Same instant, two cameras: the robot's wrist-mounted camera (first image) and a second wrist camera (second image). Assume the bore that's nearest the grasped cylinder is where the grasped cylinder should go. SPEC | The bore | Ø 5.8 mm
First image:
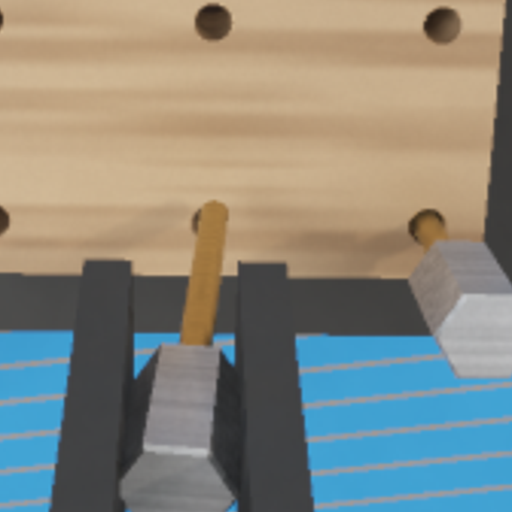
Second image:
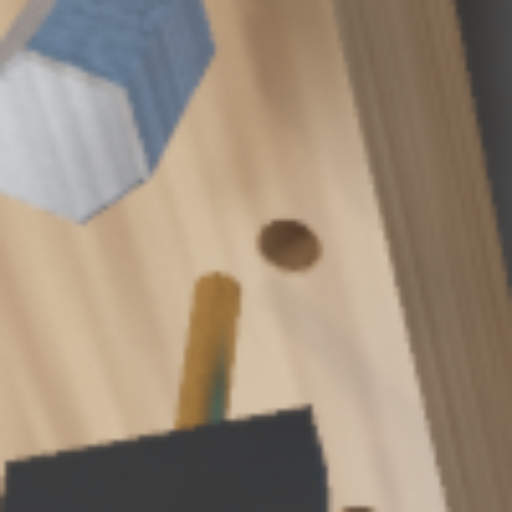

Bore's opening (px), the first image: (209, 224)
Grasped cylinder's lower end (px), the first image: (214, 212)
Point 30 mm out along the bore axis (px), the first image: (213, 310)
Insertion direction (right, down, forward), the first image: [0.00, -0.27, 0.96]
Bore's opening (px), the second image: (288, 246)
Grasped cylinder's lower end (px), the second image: (217, 290)
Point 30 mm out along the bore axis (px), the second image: (203, 471)
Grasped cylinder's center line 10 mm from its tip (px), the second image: (208, 368)
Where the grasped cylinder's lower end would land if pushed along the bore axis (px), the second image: (237, 244)
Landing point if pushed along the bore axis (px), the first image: (213, 195)
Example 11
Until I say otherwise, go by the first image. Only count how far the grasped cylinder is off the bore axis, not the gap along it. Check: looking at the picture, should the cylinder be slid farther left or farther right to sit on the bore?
Farther left
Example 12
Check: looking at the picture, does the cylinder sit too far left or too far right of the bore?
Too far right
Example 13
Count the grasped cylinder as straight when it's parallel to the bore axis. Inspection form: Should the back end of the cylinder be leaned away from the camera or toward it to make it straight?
The back end should be leaned 8.6° toward the camera.
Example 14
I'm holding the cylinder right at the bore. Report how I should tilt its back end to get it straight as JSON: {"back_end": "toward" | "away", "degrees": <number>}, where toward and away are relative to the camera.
{"back_end": "toward", "degrees": 8.6}
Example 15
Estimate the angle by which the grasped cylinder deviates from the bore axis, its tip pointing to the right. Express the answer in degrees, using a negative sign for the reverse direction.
5.7
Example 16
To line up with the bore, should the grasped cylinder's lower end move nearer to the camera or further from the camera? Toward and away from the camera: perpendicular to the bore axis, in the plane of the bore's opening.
Further
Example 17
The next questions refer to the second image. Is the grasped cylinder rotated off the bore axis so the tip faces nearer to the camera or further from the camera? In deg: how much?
0.0 degrees
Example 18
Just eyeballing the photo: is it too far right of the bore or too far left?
It's too far left.
